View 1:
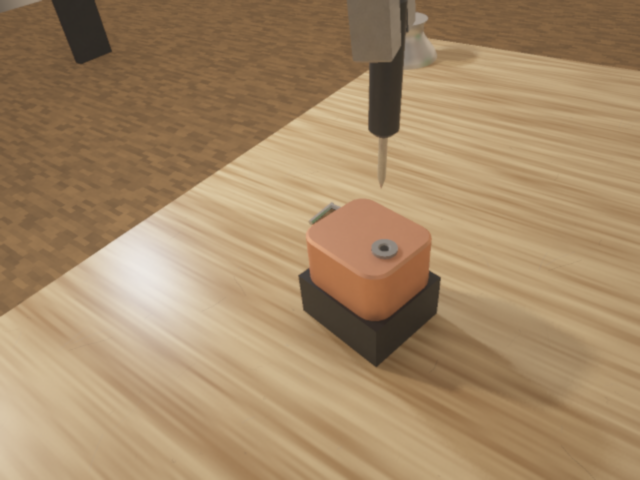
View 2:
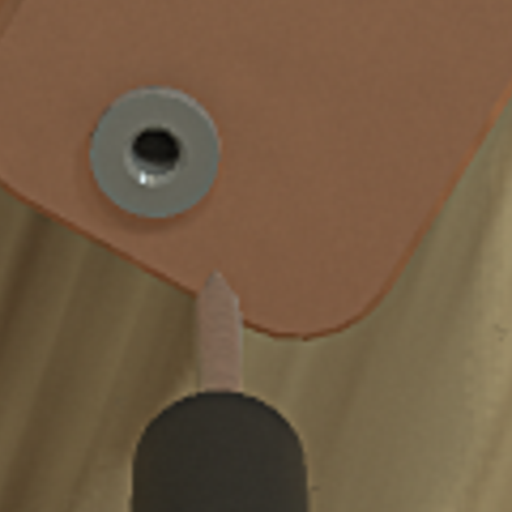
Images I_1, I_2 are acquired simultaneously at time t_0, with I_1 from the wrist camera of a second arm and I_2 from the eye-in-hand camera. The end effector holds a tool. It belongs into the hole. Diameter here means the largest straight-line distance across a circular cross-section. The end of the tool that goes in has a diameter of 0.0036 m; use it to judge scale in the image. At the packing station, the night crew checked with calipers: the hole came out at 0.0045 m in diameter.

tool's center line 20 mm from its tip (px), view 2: (218, 411)
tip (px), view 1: (381, 188)
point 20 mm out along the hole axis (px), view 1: (384, 211)
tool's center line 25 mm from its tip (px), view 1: (383, 134)
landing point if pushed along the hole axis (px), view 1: (380, 237)

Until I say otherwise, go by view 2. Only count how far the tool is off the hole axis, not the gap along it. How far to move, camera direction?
3 mm away from the camera.

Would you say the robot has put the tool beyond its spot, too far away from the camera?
No
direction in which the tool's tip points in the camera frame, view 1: [0.04, 0.78, 0.63]
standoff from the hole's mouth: 27 mm
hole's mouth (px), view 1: (384, 247)
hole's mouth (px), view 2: (154, 156)
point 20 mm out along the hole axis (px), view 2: (143, 261)
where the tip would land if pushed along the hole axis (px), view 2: (223, 126)
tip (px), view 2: (216, 272)

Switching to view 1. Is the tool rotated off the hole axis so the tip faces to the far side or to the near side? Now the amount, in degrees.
near side, 2°
